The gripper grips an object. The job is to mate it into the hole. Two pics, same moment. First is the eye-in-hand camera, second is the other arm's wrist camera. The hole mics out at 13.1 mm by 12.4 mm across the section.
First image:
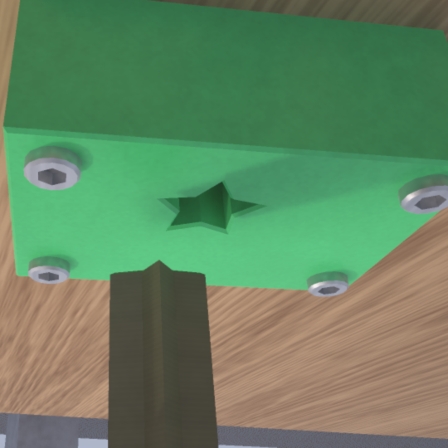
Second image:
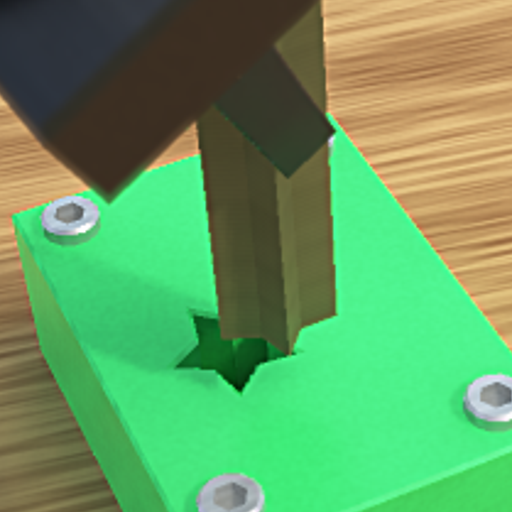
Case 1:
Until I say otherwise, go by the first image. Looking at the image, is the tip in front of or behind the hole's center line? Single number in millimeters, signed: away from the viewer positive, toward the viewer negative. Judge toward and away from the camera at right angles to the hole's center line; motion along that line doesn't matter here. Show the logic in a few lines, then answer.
The first image: tip at (156, 278), hole at (208, 211)
The second image: tip at (275, 316), hole at (233, 343)
Let g be the gap along the axis, d the offset away from the first image's camera, and s the offset to the right in the first image
s ≈ -7.1 mm
In the first image it looks 7.9 mm out along the axis: 0.87 g + 0.49 d + 0.03 s = 7.9
In the second image it looks 4.5 mm across the axis (right is positive): 0.85 d - 0.53 s = 4.5
Solving: g = 8.8 mm, d = 0.9 mm
Answer: 0.9
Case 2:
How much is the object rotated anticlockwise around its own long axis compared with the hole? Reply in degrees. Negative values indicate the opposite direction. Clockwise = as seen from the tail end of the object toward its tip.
7
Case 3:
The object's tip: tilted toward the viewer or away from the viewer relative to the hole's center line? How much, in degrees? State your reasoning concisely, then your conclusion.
Tip at (156, 278)
10 mm back along its center line: (159, 356)
If it were straight, that would be at (159, 356)
The difference has a component of 0.0 px toward the viewer
At about 2.36 px/mm, that's 0.0 / 2.36 = 0.0 mm
Its tail end leans asin(0.0 / 10) = 0° that way
Answer: 0°
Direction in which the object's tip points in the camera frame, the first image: [0.00, -0.86, 0.51]
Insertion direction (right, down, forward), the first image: [0.00, -0.86, 0.51]
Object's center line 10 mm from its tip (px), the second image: (269, 242)
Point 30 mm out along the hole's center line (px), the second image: (208, 118)
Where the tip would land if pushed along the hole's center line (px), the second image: (280, 377)
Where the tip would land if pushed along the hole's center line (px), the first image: (154, 217)
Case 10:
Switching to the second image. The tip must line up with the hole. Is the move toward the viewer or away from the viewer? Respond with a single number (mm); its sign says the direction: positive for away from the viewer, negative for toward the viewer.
5.5
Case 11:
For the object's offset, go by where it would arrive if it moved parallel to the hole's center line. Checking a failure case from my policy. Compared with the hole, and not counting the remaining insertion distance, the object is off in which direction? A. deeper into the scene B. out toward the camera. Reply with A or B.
B
